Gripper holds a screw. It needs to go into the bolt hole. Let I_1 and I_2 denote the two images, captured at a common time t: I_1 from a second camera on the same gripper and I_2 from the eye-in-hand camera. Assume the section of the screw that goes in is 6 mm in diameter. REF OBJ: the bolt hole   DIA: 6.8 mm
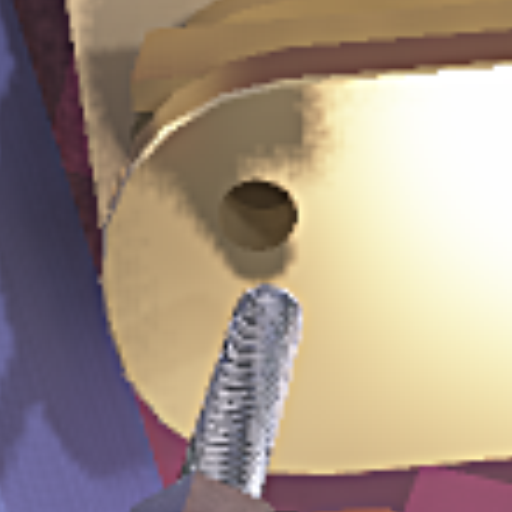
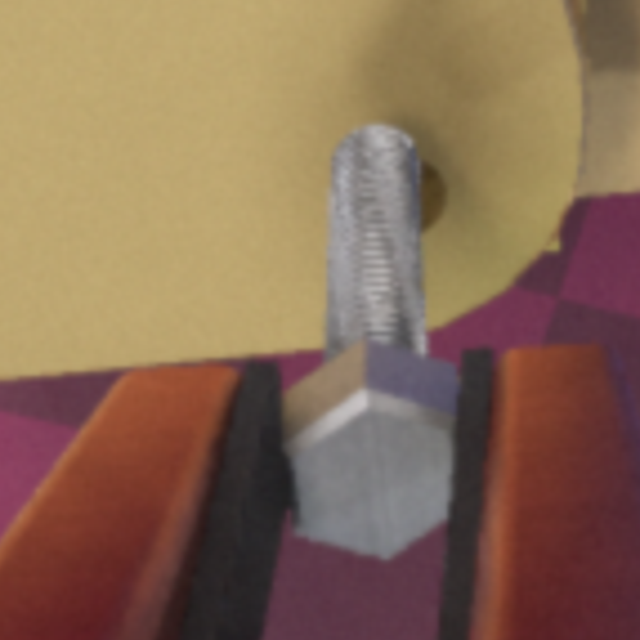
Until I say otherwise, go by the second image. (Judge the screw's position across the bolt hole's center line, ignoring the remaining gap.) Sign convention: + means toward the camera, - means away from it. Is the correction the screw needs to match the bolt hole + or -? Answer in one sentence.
The correction is -.
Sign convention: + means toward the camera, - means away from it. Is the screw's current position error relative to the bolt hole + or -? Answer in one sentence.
The error is +.
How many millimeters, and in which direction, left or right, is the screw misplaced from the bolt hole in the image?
2.2 mm, left
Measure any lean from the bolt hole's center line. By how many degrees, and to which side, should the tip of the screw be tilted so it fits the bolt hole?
6° to the right
